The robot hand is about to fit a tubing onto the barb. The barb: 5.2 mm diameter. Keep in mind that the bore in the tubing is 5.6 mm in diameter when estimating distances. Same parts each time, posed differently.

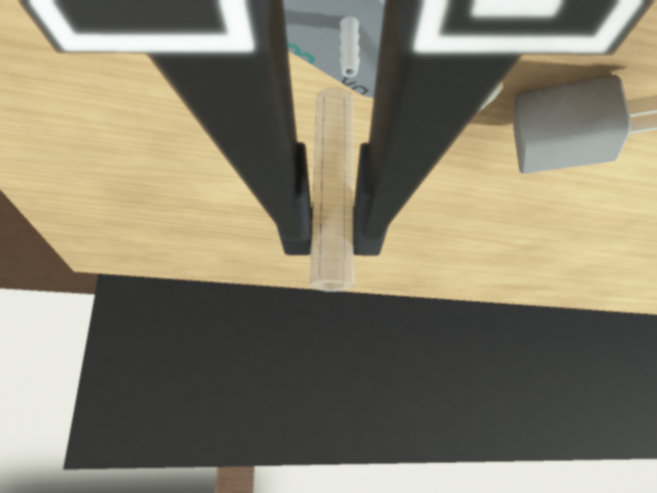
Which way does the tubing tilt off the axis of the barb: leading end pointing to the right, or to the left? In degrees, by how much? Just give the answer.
0°
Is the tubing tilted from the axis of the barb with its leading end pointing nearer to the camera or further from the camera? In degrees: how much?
0°
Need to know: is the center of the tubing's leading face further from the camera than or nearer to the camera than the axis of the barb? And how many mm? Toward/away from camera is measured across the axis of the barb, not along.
0.2 mm further

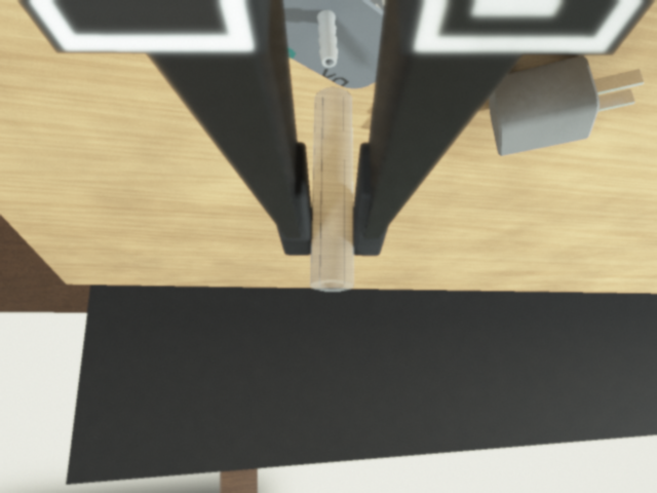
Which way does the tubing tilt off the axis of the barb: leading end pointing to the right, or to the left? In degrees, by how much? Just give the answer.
4° right
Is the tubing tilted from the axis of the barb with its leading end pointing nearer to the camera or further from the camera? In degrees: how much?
0°
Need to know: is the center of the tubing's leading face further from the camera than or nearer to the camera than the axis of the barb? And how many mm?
3.9 mm nearer

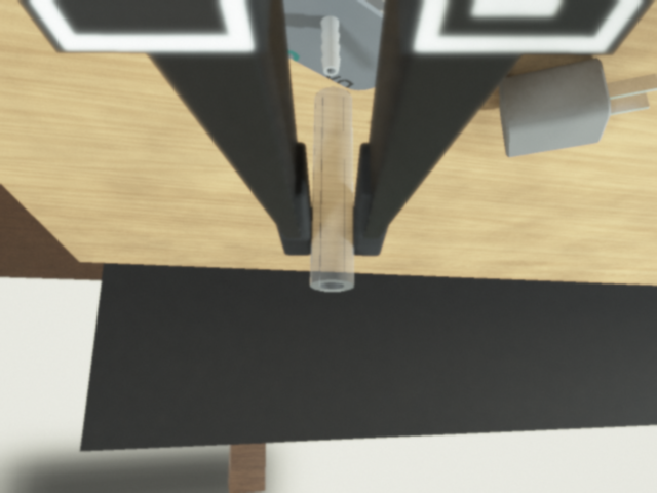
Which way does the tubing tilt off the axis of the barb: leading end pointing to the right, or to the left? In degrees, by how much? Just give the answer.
1° right
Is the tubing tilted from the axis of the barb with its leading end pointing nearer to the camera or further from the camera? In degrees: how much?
3° further
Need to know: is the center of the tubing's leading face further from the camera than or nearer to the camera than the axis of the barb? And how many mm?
4.3 mm nearer

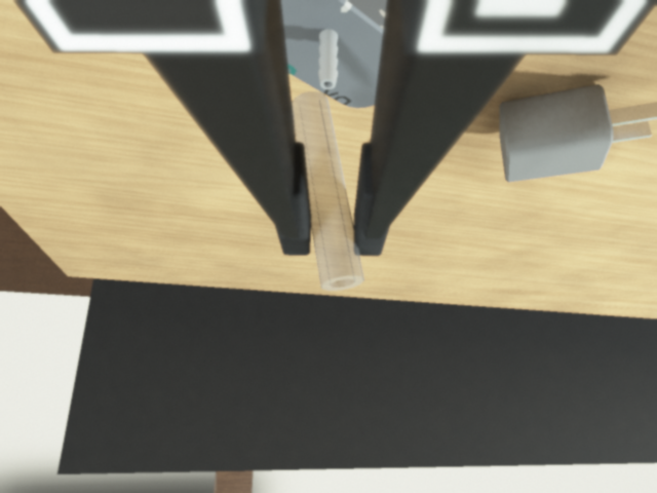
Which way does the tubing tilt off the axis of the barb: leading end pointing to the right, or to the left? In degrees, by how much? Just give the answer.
10° left
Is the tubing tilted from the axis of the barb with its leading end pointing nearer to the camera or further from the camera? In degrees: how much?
3° further
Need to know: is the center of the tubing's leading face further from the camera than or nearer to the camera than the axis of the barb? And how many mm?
0.4 mm further
